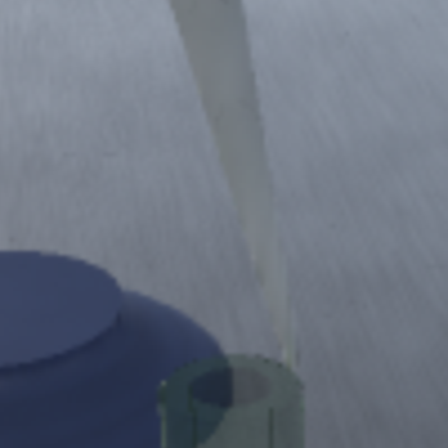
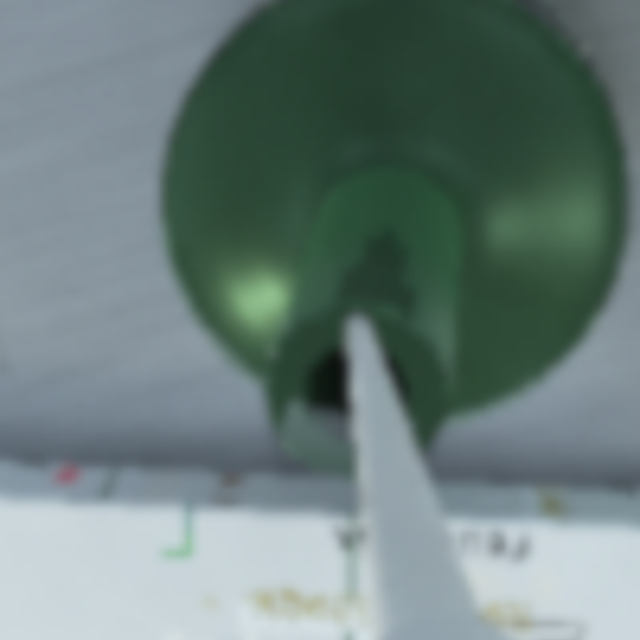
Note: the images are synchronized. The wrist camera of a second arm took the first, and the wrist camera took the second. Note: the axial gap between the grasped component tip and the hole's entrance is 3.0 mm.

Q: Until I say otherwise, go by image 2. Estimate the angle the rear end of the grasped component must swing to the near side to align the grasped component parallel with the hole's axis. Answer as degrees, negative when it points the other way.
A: 6.2

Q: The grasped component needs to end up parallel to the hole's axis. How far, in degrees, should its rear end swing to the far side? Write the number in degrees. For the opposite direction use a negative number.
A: -6.2

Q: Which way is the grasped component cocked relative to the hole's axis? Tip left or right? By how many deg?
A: 10.5 degrees left

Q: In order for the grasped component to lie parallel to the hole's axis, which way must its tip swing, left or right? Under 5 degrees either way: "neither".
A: Right

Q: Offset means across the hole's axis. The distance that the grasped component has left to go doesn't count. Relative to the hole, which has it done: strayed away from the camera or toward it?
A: toward

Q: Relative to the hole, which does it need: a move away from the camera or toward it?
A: away
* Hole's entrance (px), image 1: [230, 386]
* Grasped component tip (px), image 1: [293, 365]
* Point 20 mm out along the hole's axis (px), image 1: [221, 203]
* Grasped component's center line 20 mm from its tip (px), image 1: [253, 195]
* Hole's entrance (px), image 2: [356, 393]
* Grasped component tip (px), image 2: [357, 324]
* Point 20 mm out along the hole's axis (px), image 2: [337, 486]
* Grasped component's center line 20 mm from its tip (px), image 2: [386, 448]
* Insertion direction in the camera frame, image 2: [0.00, -0.29, 0.96]
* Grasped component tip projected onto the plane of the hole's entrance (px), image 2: [360, 313]
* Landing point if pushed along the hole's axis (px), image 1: [294, 391]

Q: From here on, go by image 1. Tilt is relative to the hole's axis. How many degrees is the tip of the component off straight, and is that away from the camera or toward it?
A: 7.5°, away from the camera

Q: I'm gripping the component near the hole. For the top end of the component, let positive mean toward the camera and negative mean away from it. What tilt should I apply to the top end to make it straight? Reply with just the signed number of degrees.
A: -7.5
